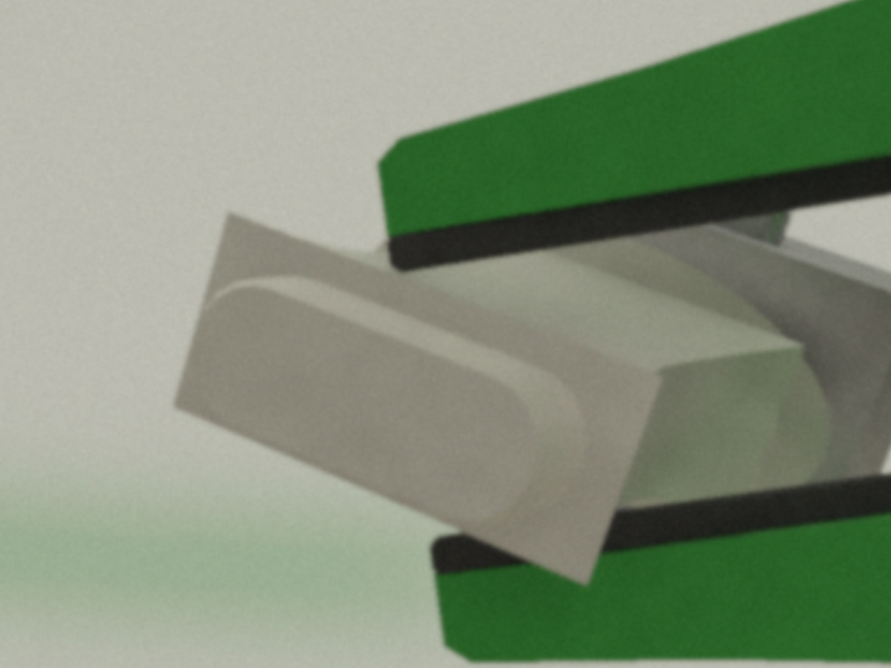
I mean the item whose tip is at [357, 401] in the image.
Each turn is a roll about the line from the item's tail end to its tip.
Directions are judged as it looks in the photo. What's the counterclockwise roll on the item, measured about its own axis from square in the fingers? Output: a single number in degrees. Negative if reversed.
-28

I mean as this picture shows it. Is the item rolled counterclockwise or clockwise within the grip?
Clockwise

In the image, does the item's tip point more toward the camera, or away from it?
Toward

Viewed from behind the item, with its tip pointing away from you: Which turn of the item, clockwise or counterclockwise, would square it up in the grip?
Clockwise
